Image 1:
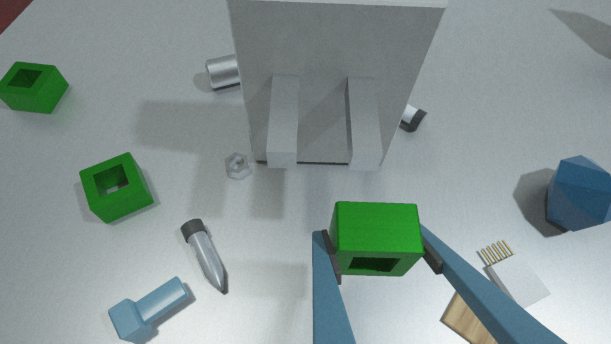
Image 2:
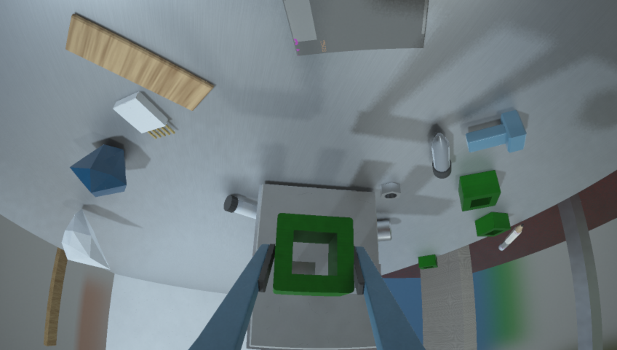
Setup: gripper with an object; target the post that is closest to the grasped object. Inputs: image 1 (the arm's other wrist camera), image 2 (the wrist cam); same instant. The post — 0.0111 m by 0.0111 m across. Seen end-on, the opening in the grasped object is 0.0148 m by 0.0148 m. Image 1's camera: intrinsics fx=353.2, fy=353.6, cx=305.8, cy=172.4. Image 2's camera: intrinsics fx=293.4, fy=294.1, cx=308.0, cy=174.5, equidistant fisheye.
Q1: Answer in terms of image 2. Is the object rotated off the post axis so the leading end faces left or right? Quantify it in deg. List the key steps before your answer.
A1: Leading end at (309, 261)
10 mm back along its center line: (312, 256)
If it were straight, that would be at (312, 256)
The difference has a component of 0.2 px right
At about 2.84 px/mm, that's 0.2 / 2.84 = 0.1 mm
Its back end leans asin(0.1 / 10) = 1° that way, so its leading end points left
Answer: left, 1 deg
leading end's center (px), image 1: (369, 218)
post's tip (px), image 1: (365, 162)
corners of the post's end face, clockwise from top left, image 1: (353, 154), (383, 155), (376, 170), (348, 170)
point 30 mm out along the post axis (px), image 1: (372, 238)
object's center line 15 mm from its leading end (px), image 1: (372, 261)
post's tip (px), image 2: (302, 273)
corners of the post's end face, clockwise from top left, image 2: (291, 261), (315, 262), (314, 285), (290, 284)
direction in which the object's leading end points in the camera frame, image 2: [-0.12, 0.46, 0.88]
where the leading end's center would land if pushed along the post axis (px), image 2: (303, 270)
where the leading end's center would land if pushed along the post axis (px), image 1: (364, 164)
